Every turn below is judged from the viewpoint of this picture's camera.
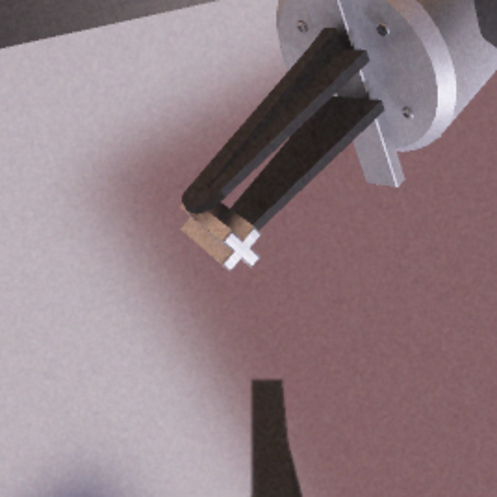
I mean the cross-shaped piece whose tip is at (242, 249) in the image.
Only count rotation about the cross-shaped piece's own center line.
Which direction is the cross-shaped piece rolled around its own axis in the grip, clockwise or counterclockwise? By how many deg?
18° counterclockwise
